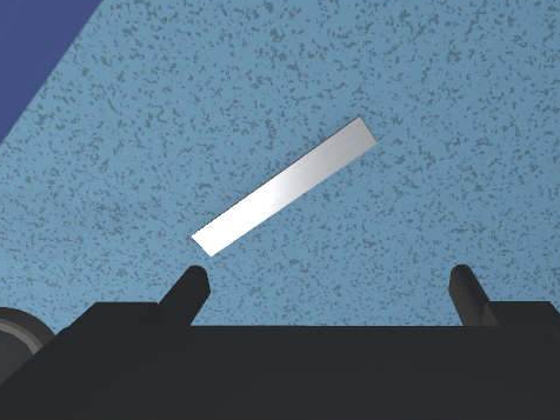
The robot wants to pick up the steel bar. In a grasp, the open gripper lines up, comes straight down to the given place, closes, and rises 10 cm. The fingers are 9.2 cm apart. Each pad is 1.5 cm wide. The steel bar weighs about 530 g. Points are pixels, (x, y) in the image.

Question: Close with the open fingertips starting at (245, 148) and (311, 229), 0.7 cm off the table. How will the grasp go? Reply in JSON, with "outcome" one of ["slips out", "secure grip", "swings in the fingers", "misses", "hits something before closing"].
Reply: {"outcome": "secure grip"}
